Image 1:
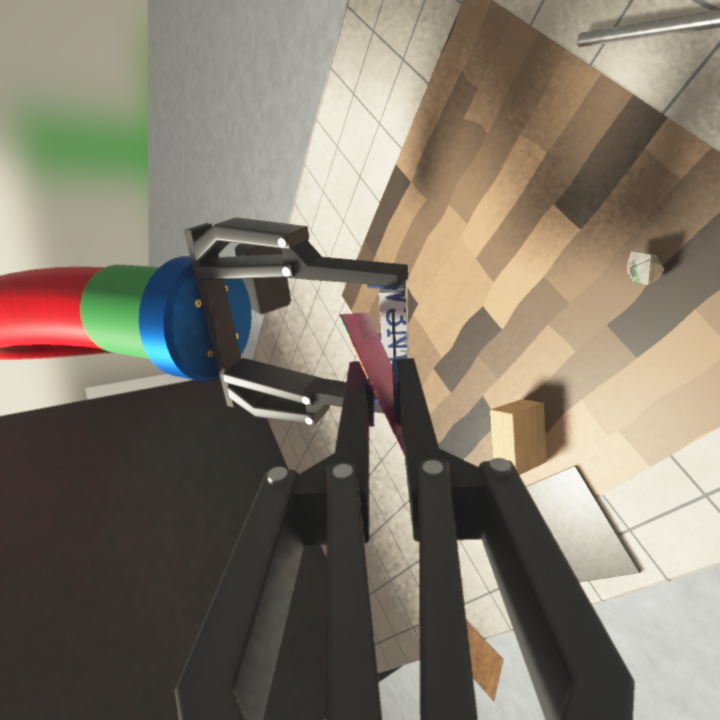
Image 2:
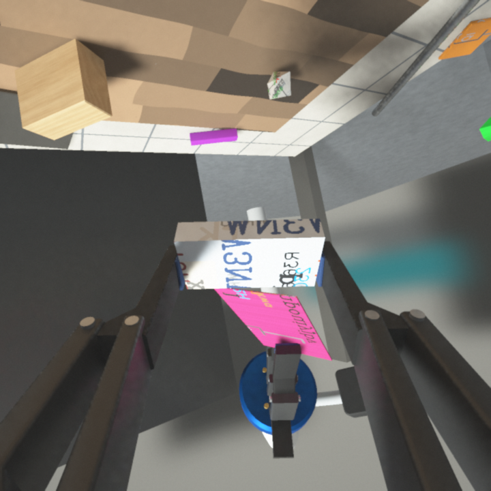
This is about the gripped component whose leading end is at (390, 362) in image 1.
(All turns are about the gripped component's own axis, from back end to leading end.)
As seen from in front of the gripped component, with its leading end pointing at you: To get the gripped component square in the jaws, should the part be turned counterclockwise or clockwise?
Counterclockwise
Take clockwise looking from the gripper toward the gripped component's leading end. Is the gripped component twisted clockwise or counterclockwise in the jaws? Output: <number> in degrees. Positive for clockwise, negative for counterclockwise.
-22
